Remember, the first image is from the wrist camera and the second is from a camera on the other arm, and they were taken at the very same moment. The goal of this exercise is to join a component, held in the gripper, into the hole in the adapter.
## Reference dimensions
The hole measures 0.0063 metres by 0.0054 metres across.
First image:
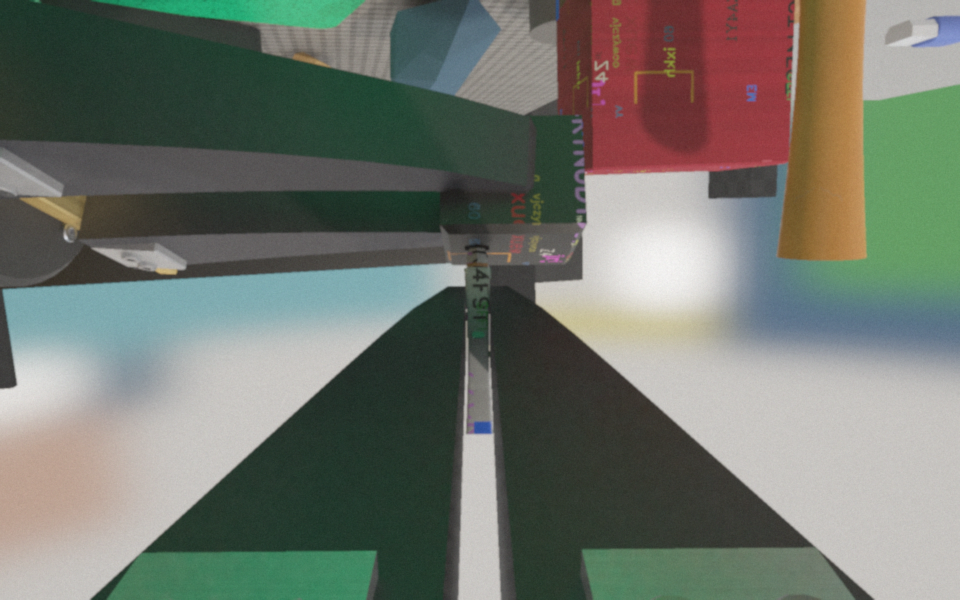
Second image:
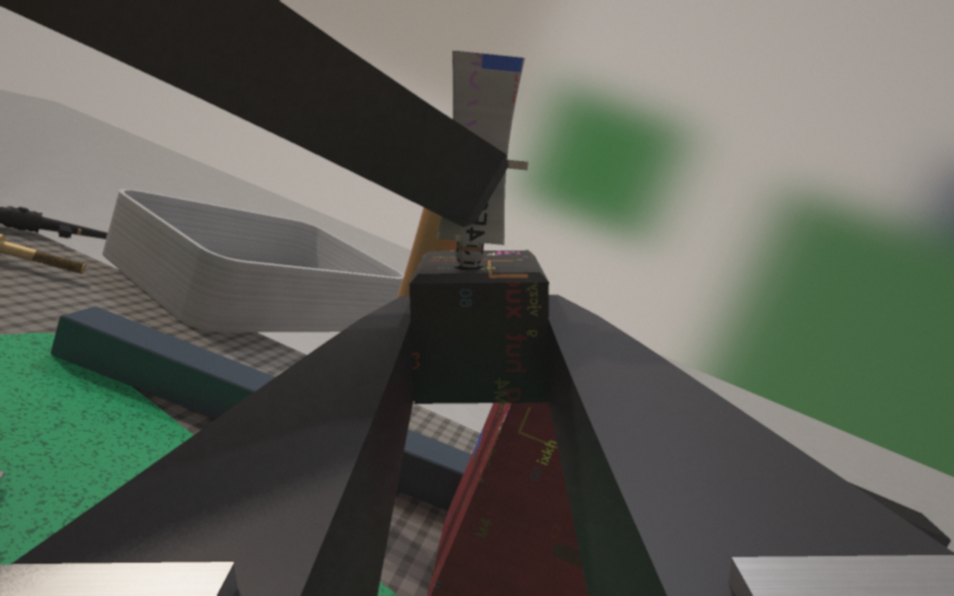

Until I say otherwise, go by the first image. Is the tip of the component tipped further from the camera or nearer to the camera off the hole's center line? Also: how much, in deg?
nearer, 6°
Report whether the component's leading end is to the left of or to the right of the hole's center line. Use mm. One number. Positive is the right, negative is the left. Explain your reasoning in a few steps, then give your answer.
Tip at (477, 249), hole at (477, 248)
Gap along the axis ≈ 0.4 mm
Pushed straight in, it lands at (477, 248)
Its miss has a component of 0.0 px to the right
Scale that way ≈ 4.55 px/mm
Offset = 0.0 / 4.55 = 0.0 mm
Final answer: 0.0
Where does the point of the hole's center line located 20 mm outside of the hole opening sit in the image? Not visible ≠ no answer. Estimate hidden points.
(477, 338)
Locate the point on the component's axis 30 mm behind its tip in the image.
(478, 387)
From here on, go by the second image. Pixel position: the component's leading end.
(468, 265)
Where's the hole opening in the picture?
(468, 267)
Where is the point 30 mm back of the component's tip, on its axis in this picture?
(483, 108)
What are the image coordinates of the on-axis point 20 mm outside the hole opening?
(467, 164)
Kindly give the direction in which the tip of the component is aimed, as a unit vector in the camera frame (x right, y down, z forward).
[-0.10, 0.97, 0.23]
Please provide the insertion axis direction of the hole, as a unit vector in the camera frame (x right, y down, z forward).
[0.01, 0.97, 0.23]
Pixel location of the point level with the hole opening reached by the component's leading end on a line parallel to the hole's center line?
(468, 267)
